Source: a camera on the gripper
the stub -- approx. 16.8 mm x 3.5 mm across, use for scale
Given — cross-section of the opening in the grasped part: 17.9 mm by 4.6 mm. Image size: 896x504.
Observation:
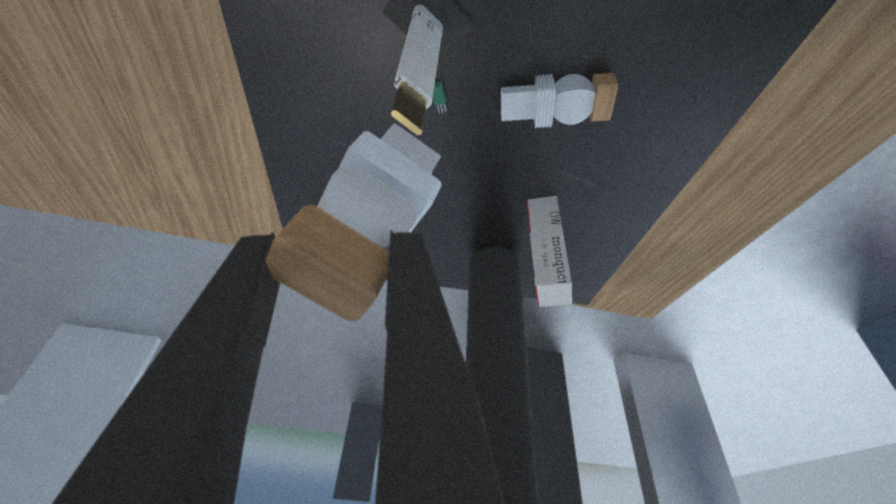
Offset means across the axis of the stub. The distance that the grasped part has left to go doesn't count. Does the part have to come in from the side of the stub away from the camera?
No
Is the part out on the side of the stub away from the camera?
No
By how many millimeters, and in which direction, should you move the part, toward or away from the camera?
8.4 mm away from the camera
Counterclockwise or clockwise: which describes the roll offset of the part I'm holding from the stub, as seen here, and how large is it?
Counterclockwise, 12°.
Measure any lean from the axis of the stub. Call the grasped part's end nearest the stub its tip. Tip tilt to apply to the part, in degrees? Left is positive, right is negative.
+13°
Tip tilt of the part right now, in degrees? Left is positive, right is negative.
-13°
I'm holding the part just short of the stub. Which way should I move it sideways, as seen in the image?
Left.
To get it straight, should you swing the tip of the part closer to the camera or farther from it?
closer
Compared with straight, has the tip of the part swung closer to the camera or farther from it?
farther
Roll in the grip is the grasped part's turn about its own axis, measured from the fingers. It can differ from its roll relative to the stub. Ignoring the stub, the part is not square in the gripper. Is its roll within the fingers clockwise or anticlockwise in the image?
Clockwise
